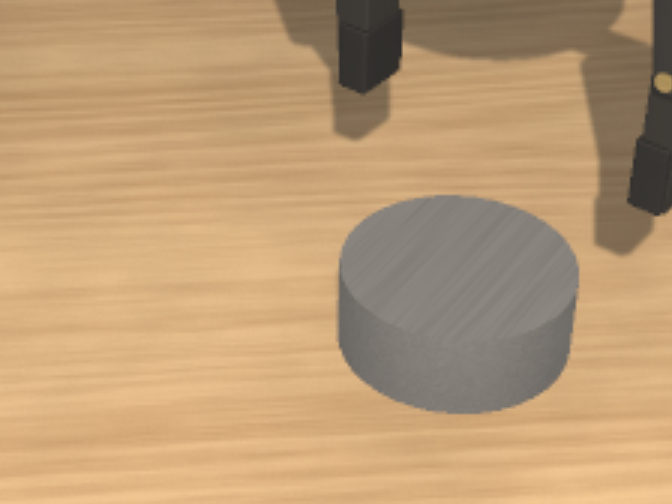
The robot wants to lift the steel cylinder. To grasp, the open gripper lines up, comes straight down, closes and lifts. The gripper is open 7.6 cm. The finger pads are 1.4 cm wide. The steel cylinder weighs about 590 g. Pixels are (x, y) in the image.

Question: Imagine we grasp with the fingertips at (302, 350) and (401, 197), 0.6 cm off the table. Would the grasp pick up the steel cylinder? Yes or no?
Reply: No
